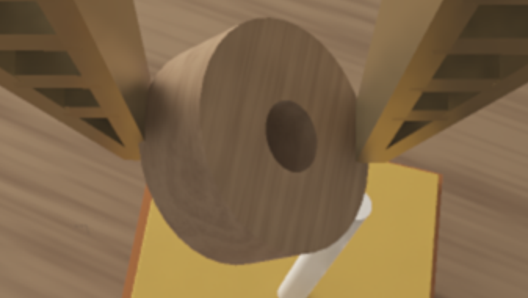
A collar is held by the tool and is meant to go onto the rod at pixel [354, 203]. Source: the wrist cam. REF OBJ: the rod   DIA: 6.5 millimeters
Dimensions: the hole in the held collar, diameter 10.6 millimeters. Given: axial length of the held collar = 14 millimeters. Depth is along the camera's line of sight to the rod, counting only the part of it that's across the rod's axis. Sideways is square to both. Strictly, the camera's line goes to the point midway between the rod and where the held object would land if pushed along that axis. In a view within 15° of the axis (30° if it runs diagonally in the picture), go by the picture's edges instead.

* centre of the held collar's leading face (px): [227, 157]
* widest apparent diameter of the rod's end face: 35 px
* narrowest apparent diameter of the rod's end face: 30 px
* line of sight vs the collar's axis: 43°
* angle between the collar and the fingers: 42°
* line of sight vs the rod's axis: 33°
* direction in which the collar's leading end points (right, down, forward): [-0.66, 0.07, 0.75]
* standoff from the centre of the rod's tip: 17 mm
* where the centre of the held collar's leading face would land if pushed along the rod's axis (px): [210, 206]
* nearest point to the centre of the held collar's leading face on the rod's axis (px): [387, 156]
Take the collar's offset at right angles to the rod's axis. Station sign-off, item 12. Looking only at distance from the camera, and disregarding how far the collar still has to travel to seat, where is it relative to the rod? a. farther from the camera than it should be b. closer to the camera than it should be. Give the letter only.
b
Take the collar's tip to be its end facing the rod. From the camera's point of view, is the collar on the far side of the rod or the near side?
The near side
